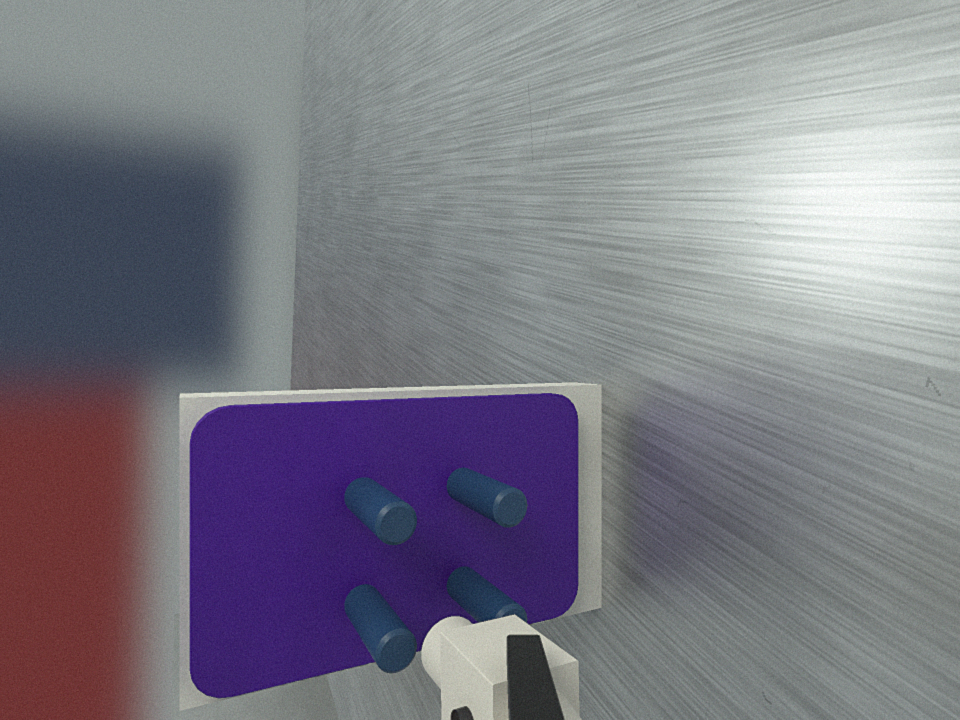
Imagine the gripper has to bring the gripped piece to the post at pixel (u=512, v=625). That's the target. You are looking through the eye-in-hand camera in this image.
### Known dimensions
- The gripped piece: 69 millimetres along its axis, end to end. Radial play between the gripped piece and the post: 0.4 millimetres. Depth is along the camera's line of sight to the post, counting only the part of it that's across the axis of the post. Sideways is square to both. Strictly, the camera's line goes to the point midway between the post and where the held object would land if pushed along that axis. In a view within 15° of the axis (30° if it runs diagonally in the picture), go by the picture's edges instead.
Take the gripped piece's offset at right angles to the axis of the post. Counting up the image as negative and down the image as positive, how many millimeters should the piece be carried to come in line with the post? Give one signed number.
-14.2 mm
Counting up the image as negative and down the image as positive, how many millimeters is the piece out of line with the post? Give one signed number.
+14.2 mm
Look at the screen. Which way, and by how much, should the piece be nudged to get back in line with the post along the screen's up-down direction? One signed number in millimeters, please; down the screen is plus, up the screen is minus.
-14.2 mm
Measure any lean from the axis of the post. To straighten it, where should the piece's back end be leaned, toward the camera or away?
It should be leaned away from the camera.
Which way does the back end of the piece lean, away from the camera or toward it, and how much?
Toward the camera, 2 degrees.
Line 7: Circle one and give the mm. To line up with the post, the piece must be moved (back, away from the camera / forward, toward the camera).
Back, away from the camera, 14.2 mm
